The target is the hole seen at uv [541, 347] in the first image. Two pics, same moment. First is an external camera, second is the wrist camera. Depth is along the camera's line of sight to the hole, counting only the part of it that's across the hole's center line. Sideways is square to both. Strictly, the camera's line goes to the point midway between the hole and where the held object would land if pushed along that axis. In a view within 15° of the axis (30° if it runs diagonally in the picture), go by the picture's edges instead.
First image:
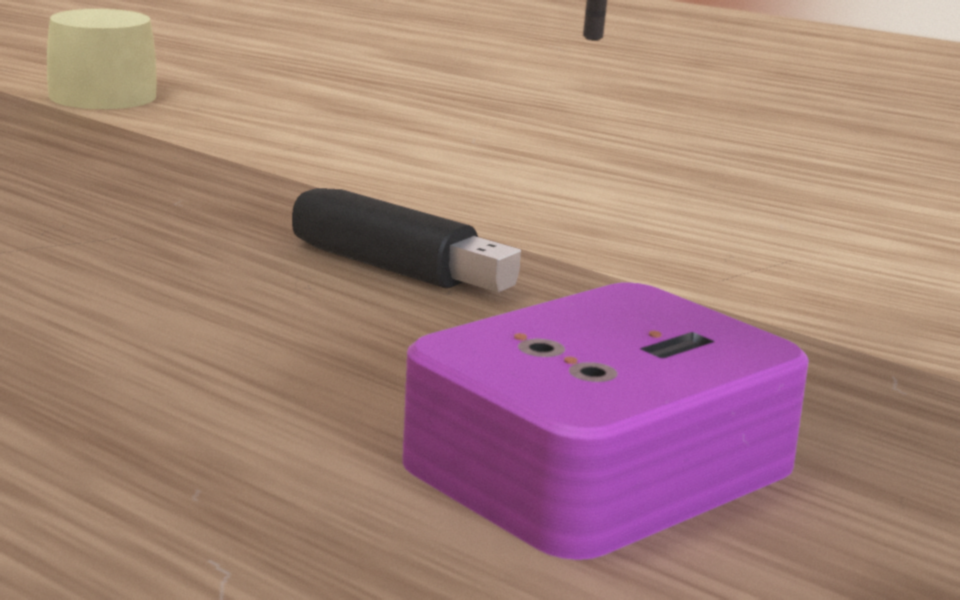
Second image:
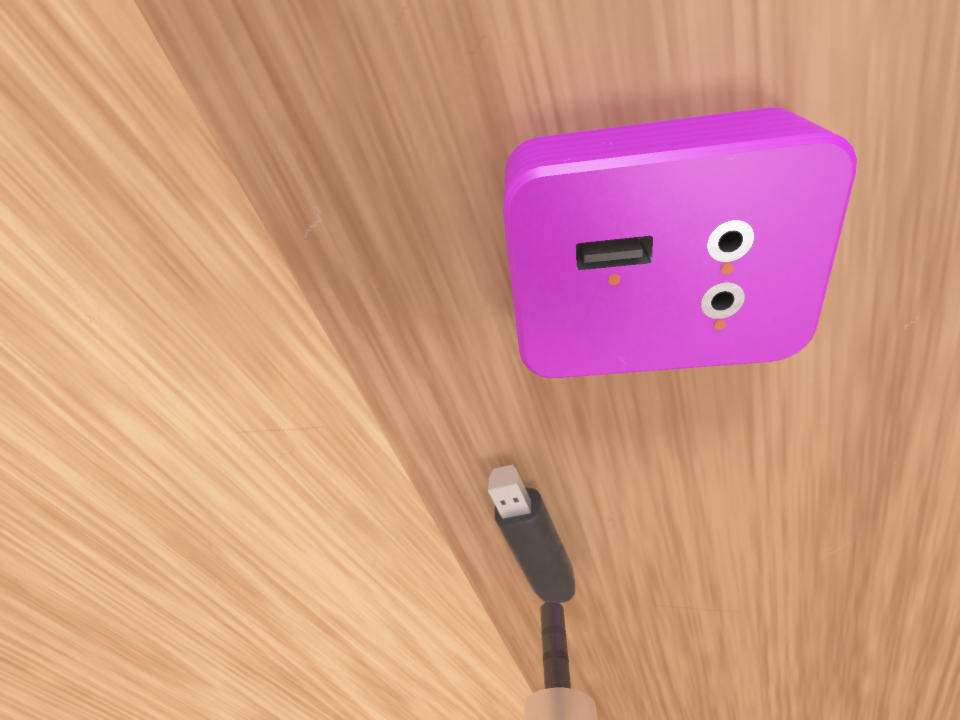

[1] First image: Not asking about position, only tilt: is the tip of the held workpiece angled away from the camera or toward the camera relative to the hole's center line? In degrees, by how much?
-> away, 2.8°
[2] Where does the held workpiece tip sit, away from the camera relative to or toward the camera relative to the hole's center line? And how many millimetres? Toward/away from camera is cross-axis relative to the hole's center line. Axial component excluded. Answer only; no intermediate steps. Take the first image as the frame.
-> away, 42.5 mm
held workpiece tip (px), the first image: (592, 39)
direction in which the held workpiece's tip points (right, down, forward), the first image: [-0.08, 0.91, 0.40]
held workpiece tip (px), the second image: (551, 605)
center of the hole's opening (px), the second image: (722, 300)
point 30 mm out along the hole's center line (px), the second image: (795, 415)
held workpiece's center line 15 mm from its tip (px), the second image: (559, 715)
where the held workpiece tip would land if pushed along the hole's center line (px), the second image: (541, 427)
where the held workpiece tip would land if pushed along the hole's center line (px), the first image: (574, 258)
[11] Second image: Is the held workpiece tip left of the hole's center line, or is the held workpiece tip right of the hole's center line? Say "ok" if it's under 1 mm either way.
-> left
